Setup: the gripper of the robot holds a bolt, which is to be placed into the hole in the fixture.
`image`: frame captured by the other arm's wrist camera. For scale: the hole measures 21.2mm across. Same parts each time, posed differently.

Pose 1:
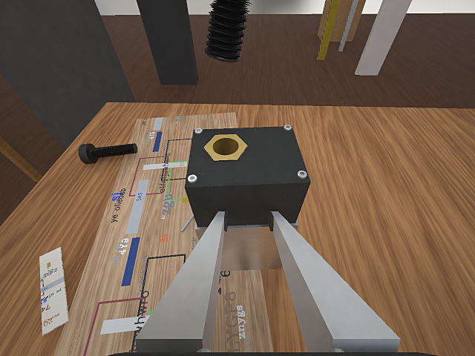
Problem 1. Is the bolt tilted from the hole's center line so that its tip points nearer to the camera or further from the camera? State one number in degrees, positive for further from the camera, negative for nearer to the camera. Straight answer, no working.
-6
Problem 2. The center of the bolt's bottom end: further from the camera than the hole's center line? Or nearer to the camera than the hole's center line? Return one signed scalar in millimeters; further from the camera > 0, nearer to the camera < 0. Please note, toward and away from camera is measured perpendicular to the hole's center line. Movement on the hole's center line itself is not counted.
-4.8
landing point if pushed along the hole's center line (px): (228, 150)

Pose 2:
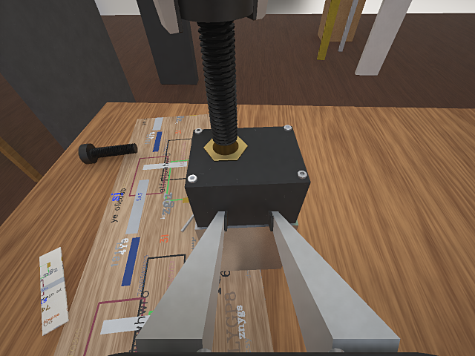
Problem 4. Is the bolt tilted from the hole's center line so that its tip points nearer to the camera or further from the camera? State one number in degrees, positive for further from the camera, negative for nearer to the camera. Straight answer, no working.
0
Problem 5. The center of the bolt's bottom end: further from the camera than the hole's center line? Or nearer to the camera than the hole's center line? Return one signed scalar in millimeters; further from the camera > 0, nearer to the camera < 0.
0.0
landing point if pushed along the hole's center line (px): (225, 146)

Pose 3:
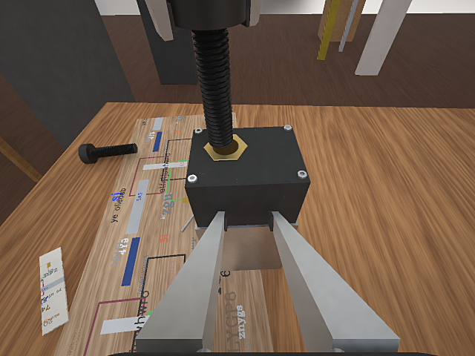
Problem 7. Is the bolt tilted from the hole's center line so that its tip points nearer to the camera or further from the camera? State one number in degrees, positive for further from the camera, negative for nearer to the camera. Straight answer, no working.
0
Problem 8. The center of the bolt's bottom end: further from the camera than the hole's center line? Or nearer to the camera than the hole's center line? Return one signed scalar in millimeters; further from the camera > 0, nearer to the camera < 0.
+0.8
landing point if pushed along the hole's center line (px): (221, 145)

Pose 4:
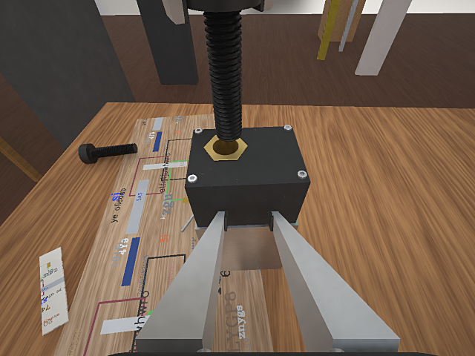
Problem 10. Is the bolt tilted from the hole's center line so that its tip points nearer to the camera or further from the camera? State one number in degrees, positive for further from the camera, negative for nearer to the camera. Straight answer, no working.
0
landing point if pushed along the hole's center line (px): (229, 146)

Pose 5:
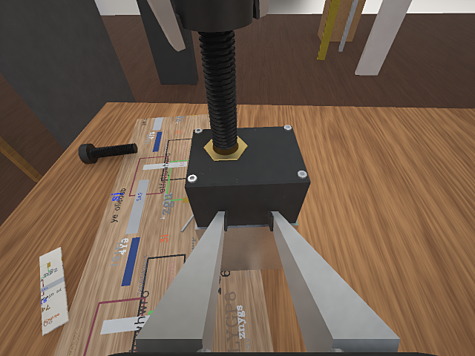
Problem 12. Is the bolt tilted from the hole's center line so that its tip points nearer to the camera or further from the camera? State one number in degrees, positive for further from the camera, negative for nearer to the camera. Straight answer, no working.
0
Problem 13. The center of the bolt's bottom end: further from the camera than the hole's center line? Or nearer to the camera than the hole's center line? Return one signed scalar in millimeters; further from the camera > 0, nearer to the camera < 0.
-0.4
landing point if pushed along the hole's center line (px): (225, 146)
